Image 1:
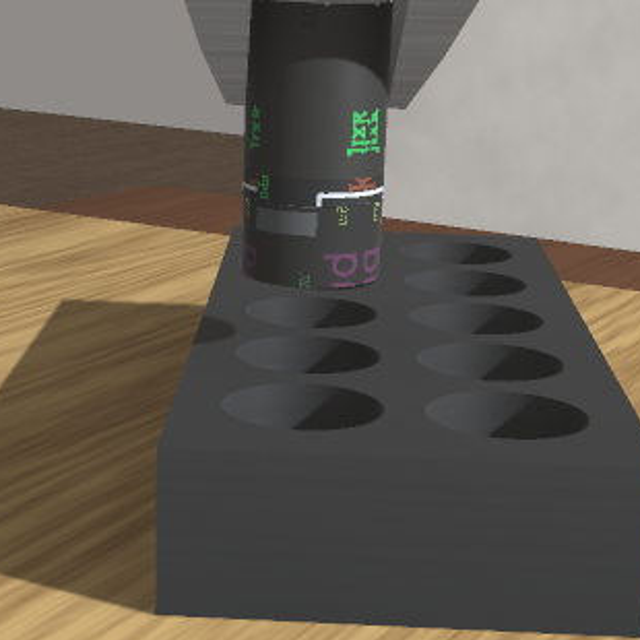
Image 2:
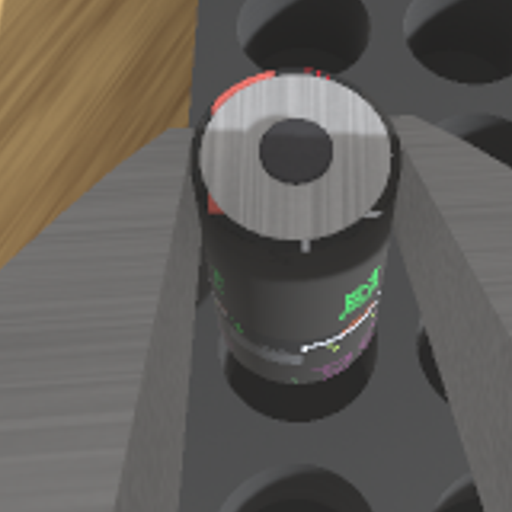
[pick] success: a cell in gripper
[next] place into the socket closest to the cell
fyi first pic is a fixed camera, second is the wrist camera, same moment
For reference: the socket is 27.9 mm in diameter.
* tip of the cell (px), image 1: [309, 274]
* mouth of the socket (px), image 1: [307, 353]
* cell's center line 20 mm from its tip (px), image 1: [313, 167]
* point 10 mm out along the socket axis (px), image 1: [309, 302]
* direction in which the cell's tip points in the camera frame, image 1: [-0.03, 0.94, 0.34]
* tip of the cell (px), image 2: [297, 307]
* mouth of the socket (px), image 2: [298, 343]
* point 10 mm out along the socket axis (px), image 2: [298, 323]
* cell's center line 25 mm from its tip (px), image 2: [296, 241]
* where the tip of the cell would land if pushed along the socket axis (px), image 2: [297, 340]
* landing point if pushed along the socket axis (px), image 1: [306, 353]
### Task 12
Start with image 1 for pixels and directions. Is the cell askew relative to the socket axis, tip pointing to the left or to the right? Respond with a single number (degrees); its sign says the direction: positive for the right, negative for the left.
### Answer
0
